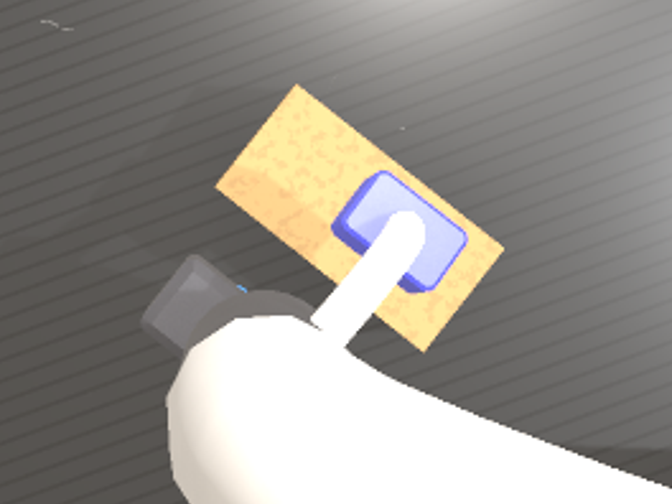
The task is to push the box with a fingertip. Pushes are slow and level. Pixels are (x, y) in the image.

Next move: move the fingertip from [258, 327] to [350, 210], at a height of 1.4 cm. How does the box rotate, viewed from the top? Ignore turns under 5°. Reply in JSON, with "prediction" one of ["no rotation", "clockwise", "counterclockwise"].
{"prediction": "no rotation"}
